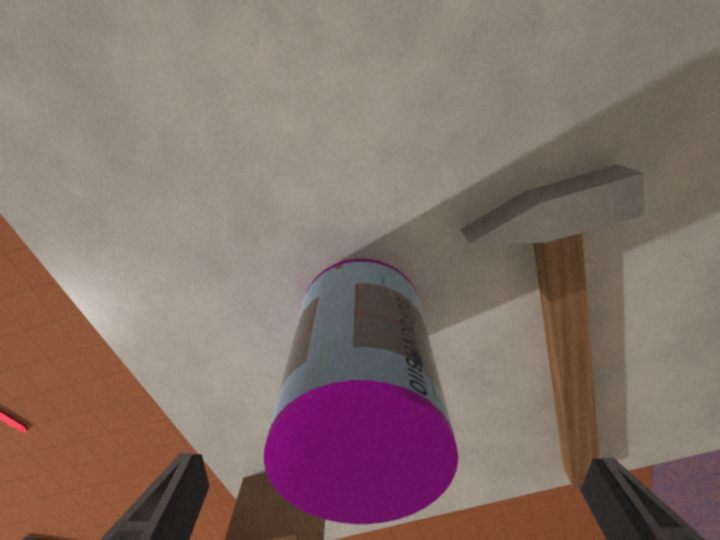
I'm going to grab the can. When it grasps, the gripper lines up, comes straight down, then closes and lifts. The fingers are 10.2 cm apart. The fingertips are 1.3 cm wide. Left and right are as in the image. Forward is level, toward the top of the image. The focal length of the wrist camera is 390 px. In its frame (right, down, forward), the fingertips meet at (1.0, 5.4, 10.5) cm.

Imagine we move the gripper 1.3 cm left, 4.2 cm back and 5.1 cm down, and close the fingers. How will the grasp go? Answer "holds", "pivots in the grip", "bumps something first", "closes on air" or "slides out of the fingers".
holds

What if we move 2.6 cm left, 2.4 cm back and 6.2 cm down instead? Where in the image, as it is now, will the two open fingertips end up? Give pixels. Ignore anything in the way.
(208, 380) and (440, 383)

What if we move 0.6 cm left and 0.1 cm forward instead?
(184, 466) and (564, 470)

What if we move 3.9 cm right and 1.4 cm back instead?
(350, 502) and (710, 506)

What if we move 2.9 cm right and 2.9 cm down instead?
(322, 393) and (627, 397)
